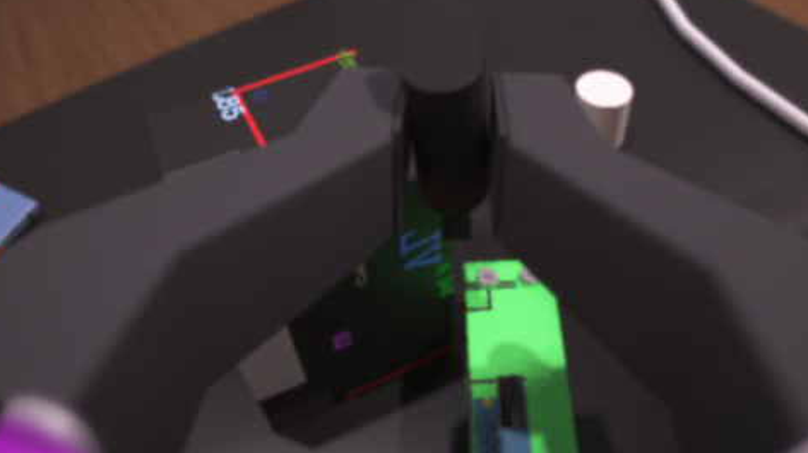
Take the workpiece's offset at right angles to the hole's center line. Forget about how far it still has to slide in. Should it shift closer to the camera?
Yes

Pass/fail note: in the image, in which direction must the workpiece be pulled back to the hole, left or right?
Right

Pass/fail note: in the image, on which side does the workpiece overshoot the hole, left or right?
Left

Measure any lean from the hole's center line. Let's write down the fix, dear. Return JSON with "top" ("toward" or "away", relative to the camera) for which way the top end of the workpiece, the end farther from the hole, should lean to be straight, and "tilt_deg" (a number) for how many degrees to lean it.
{"top": "away", "tilt_deg": 8}

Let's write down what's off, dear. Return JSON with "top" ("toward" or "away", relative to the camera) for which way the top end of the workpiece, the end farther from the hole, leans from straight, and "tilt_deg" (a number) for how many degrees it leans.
{"top": "toward", "tilt_deg": 8}

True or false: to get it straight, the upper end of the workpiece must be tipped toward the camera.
False

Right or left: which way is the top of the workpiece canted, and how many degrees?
Left, 2 degrees

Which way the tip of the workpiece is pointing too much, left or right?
It points too much to the right.

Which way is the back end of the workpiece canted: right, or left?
It's canted left.

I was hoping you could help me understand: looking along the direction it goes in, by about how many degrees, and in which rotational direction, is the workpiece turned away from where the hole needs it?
3° clockwise

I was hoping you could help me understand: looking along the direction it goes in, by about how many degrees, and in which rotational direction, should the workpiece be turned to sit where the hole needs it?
3° counterclockwise

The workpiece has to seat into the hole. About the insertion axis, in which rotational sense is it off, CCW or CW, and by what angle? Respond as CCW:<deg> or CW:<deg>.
CW:3
